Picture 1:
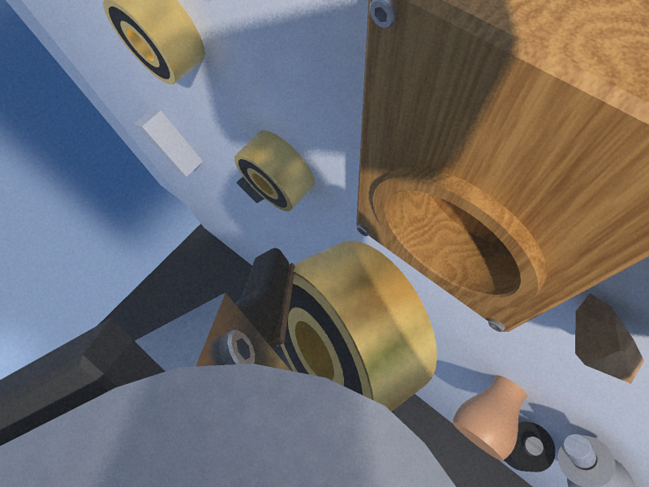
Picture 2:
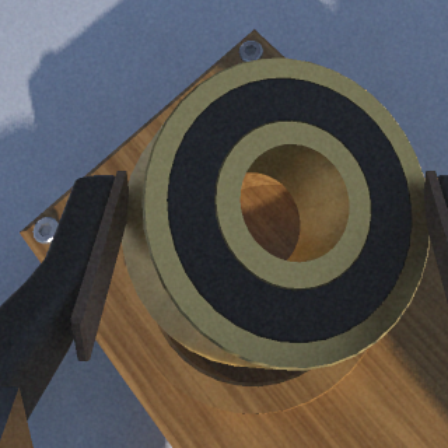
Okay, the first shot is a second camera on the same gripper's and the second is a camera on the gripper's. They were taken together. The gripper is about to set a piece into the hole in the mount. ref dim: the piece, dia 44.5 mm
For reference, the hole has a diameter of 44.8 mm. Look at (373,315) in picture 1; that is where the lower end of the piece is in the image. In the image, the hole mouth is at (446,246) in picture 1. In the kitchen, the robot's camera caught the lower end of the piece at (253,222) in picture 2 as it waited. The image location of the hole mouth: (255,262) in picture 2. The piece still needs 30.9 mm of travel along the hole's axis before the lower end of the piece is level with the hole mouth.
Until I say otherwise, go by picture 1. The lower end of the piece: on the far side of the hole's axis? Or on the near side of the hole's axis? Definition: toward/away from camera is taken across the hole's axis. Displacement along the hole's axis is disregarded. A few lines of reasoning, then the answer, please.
Picture 1: leading end at (373,315), hole at (446,246)
Picture 2: leading end at (253,222), hole at (255,262)
Let g be the gap along the axis, d the offset away from picture 1's camera, and s the offset to the right in picture 1
s ≈ -4.2 mm
In picture 1 it looks 27.0 mm out along the axis: 0.9 g + 0.43 d + 0.01 s = 27.0
In picture 2 it looks 5.1 mm out along the axis: 0.23 g + 0.97 d + 0.04 s = 5.1
Solving: g = 31.0 mm, d = -1.9 mm
Answer: Near side

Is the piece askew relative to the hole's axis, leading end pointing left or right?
Right

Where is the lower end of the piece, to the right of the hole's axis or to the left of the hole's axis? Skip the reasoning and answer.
Left

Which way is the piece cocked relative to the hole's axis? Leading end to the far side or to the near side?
Far side
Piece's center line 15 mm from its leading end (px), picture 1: (331,341)
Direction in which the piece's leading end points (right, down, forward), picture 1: [0.79, -0.35, 0.50]
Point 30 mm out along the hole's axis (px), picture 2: (228,230)
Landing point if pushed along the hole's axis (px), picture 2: (276,257)
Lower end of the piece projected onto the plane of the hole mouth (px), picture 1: (436,236)

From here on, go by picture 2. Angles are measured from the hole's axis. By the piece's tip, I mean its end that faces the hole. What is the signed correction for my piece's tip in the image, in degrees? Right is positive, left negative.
26°

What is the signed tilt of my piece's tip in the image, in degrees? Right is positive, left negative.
-26°
